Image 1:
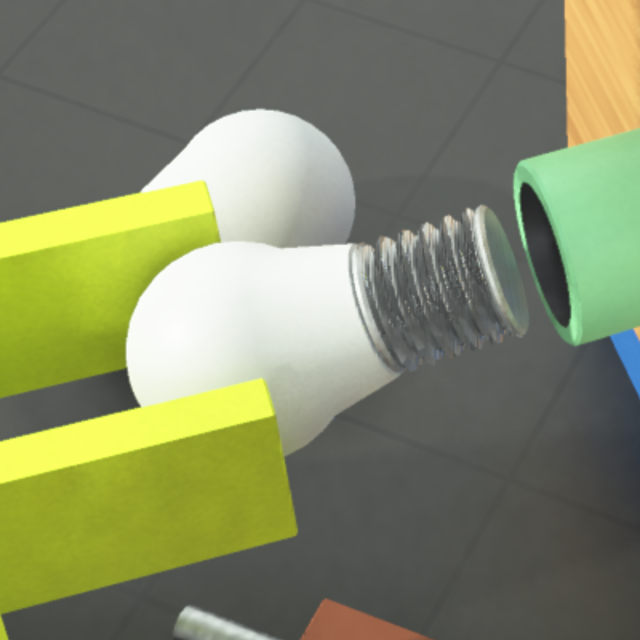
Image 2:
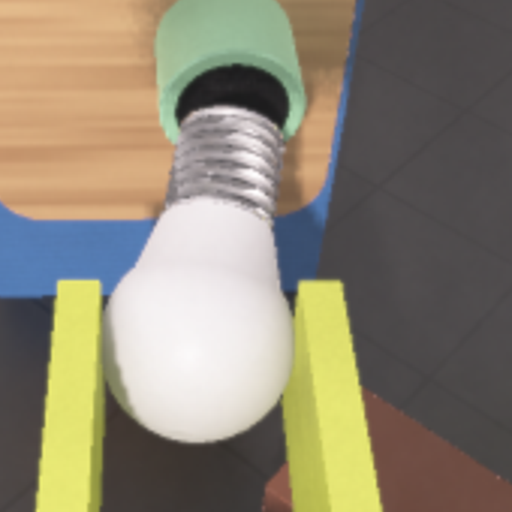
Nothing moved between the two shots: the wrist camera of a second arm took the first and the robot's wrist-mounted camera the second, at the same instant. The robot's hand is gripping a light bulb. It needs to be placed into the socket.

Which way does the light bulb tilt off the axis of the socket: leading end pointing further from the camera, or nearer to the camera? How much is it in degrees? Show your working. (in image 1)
If it were straight, the light bulb would be seen about 80° from end-on
It's seen about 100° from end-on
Its back end leans 100 - 80 = 20° further from the camera, so its leading end points nearer to the camera
So: 20° nearer

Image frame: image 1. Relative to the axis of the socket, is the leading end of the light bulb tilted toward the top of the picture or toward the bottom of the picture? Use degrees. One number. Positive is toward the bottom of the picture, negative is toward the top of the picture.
-1
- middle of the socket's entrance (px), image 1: (544, 255)
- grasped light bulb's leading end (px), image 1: (506, 269)
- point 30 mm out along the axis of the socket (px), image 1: (249, 341)
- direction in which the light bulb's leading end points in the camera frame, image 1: [0.95, -0.29, -0.13]
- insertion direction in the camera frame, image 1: [0.93, -0.30, 0.22]
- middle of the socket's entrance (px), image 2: (232, 111)
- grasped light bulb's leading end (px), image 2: (231, 135)
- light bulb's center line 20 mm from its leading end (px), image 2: (208, 275)
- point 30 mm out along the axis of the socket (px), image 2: (255, 283)
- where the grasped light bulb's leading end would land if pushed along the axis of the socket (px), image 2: (229, 116)
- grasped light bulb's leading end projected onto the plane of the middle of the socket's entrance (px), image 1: (543, 258)

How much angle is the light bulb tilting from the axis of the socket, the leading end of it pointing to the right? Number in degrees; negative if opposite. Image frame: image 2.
14

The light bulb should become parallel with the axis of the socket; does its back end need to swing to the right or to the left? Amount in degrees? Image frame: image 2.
14° right
